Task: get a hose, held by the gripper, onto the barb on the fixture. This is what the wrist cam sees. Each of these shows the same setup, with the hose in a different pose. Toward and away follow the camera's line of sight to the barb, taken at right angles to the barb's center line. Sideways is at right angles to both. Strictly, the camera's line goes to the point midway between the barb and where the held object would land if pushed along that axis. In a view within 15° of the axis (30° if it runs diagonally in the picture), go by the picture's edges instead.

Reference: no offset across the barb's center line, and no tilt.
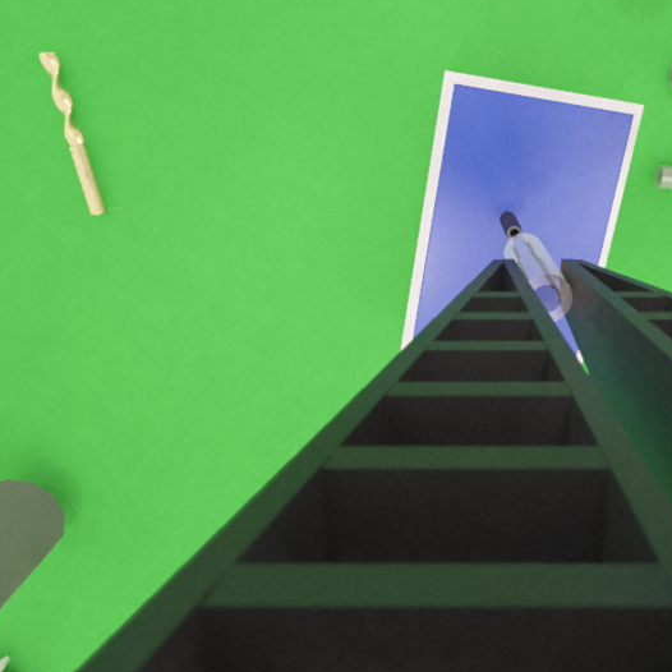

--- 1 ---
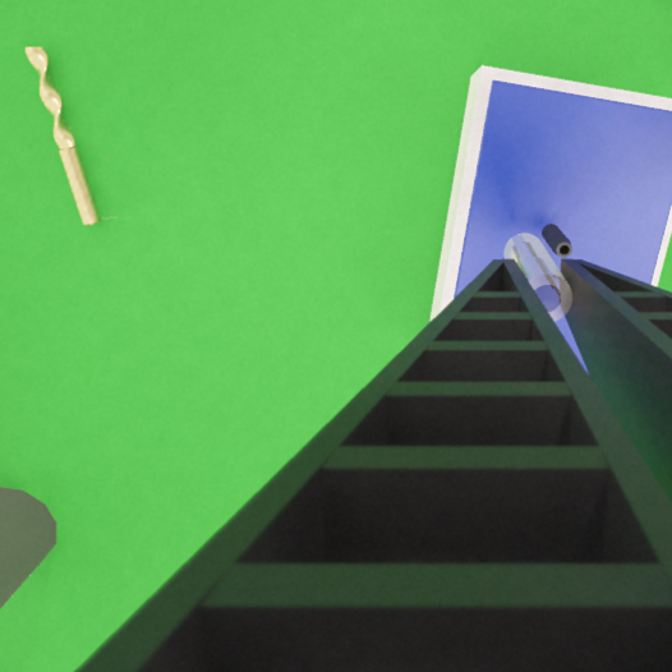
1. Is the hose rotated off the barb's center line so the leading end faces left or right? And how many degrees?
0°

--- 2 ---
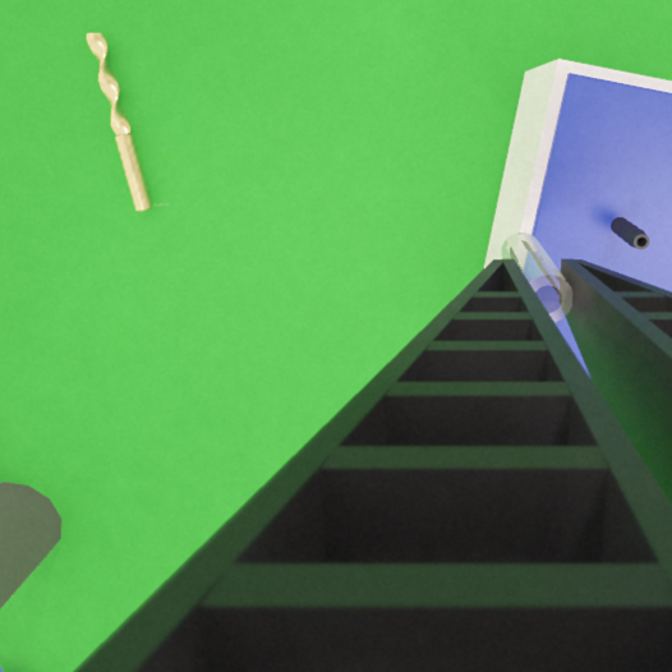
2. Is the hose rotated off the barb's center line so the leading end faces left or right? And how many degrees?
Left, 2°

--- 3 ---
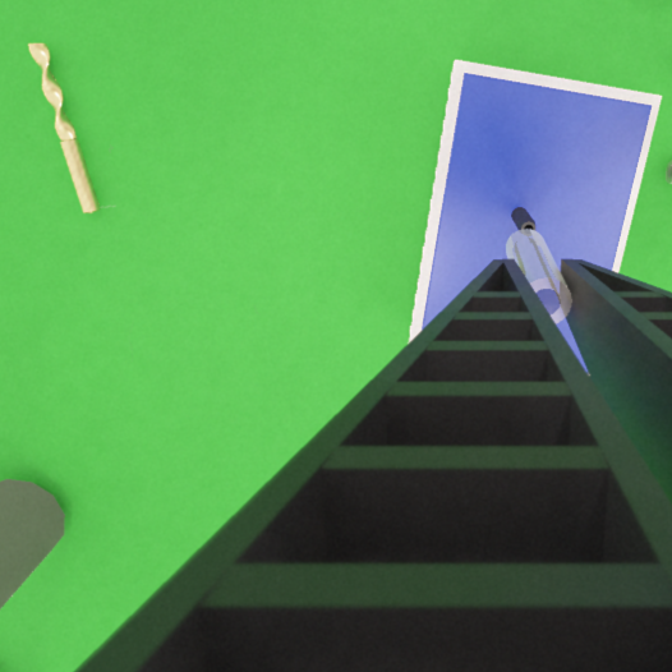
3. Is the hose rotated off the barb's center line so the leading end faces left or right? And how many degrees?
Right, 3°

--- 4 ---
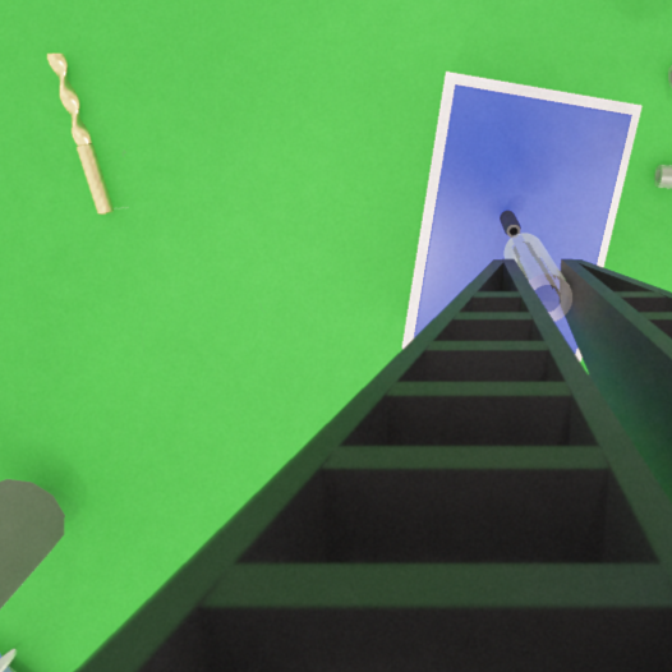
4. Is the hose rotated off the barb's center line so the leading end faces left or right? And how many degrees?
0°

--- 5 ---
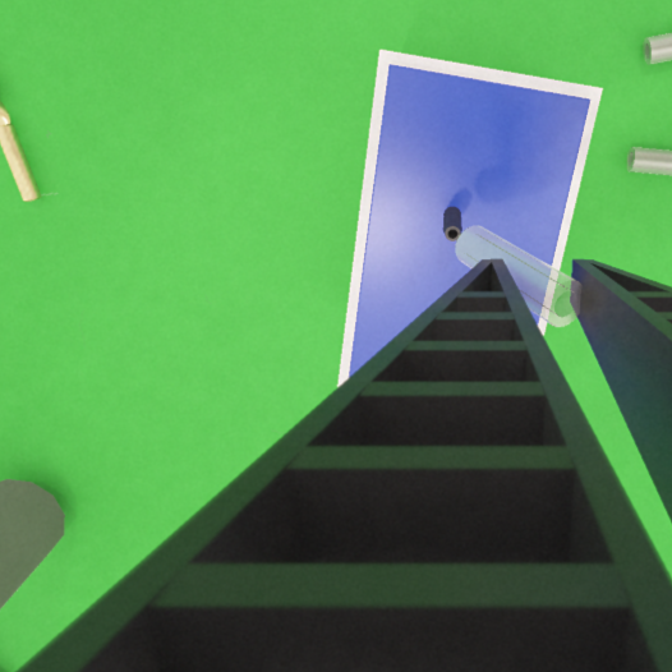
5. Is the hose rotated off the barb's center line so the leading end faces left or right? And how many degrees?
Left, 29°

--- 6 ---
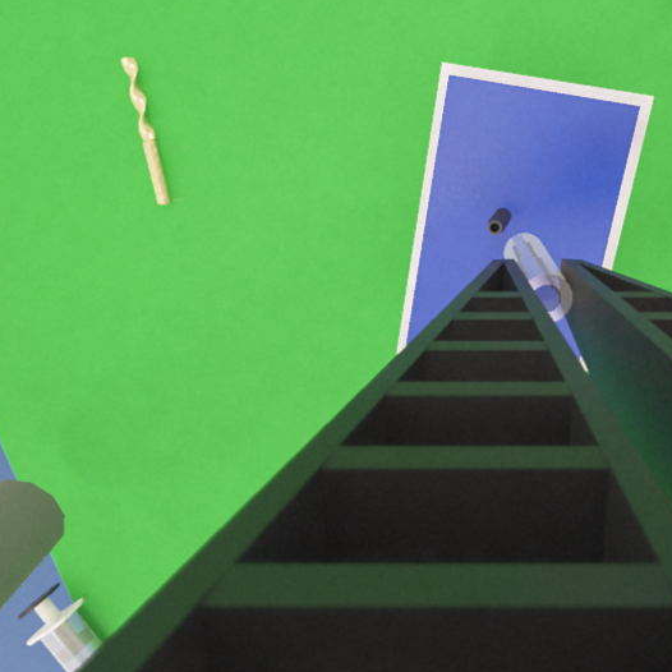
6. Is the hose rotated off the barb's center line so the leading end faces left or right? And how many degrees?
Left, 12°

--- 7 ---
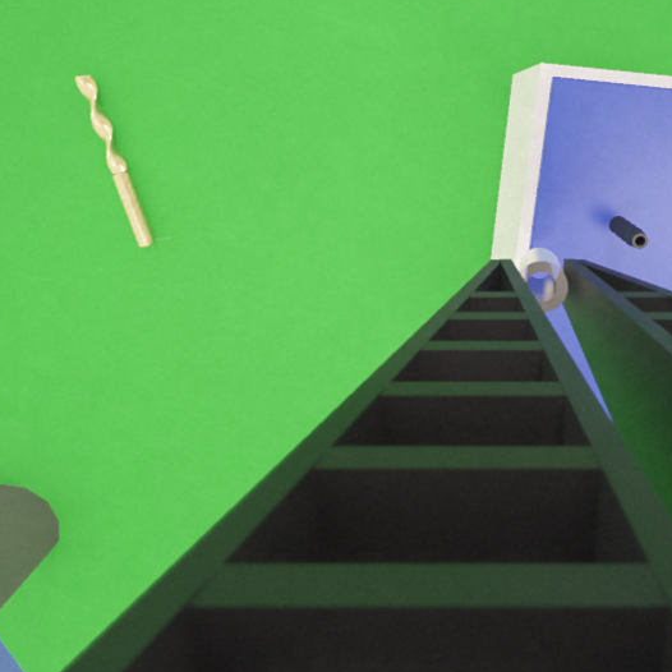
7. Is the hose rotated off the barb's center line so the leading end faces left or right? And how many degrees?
Right, 8°
